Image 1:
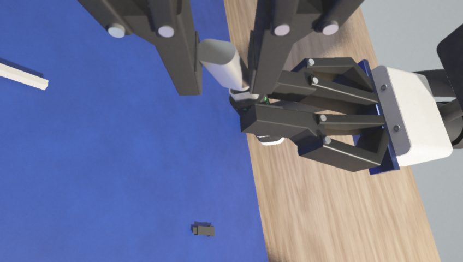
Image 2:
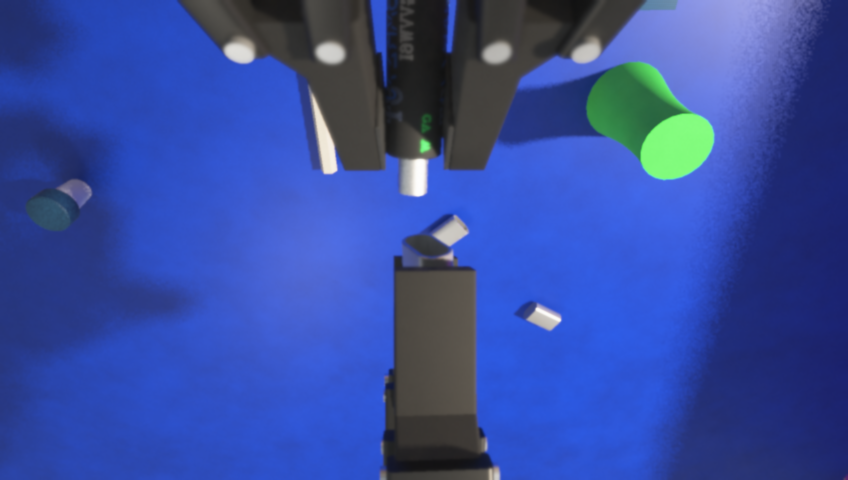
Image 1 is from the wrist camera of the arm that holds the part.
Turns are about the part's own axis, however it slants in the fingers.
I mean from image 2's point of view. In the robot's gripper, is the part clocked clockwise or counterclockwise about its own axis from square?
Counterclockwise
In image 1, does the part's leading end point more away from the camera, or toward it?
Away
